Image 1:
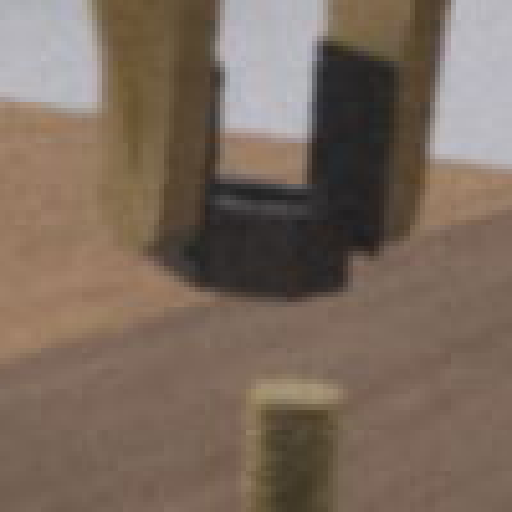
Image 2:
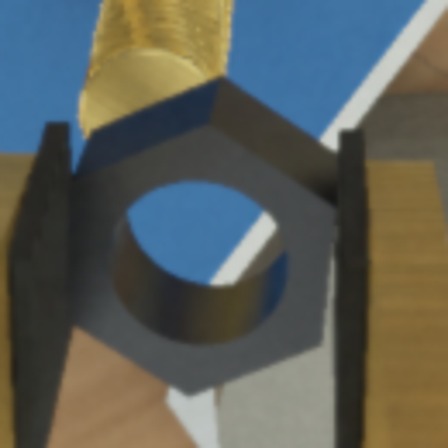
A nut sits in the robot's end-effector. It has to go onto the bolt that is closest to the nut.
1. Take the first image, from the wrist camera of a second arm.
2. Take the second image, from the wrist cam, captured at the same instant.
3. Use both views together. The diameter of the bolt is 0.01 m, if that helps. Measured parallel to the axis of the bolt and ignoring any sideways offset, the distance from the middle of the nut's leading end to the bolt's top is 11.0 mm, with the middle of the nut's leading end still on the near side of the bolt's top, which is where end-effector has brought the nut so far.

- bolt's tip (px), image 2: (149, 116)
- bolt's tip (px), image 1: (296, 391)
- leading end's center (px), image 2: (212, 207)
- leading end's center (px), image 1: (251, 280)
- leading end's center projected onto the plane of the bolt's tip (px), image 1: (246, 391)
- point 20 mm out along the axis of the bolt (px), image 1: (307, 188)
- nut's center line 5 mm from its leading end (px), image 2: (204, 240)
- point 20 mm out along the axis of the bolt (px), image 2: (126, 252)
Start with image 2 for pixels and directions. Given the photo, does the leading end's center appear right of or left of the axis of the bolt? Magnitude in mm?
4.9 mm right
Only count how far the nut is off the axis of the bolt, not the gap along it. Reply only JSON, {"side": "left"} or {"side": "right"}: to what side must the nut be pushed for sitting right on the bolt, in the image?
{"side": "left"}
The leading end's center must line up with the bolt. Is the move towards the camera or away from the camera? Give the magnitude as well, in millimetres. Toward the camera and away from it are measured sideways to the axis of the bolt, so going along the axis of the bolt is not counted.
0.8 mm towards
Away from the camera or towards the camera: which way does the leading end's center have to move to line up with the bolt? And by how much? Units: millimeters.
0.8 mm towards
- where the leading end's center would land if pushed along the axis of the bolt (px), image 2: (218, 136)
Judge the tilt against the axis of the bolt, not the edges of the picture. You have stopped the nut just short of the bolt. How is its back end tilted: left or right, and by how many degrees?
Left, 3°
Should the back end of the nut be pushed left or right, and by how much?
Right, 3°
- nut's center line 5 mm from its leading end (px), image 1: (258, 229)
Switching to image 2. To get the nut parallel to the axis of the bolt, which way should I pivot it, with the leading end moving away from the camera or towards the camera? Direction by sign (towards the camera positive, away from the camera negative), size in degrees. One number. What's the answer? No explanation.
2
